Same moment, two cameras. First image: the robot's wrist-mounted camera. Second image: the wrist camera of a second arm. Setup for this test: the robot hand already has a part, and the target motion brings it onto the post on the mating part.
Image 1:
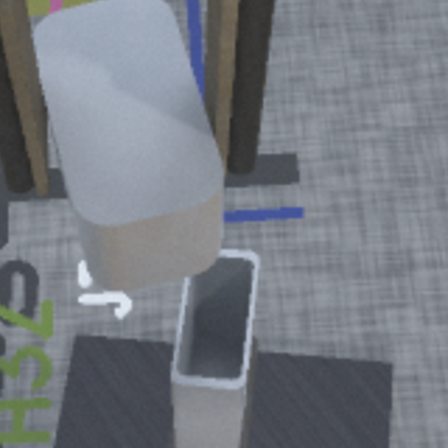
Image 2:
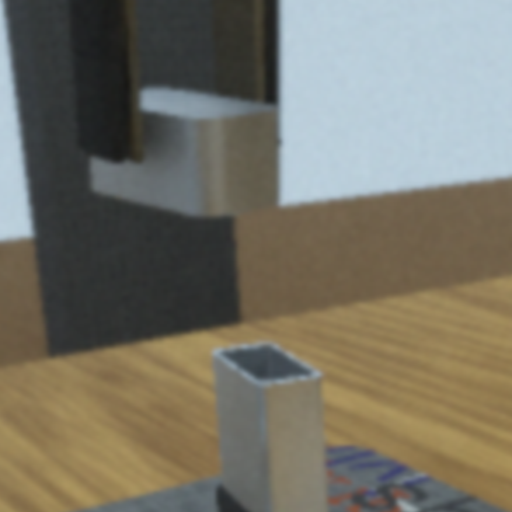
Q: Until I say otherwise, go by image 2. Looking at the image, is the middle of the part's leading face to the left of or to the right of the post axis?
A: left

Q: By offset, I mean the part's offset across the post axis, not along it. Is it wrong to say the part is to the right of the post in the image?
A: Yes

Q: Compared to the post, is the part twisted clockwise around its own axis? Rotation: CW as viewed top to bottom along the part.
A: no

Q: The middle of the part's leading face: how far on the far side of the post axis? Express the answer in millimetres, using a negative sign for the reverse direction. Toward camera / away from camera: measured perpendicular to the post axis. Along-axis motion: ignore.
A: -2.8

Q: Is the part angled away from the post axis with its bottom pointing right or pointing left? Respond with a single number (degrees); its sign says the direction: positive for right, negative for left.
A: -1

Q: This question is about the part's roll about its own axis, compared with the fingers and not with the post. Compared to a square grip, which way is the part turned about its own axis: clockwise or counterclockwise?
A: counterclockwise
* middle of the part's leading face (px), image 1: (133, 182)
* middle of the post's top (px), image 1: (216, 315)
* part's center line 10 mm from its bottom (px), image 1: (126, 123)
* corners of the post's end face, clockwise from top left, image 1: (189, 246), (260, 251), (244, 390), (169, 383)
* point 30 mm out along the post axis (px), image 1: (220, 166)
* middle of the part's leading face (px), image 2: (185, 196)
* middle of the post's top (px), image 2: (265, 362)
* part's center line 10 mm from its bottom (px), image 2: (181, 124)
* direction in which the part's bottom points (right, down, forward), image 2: [-0.02, 0.91, 0.42]
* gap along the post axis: 25.9 mm
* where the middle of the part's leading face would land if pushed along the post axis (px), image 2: (200, 371)
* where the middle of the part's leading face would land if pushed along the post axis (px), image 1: (145, 307)
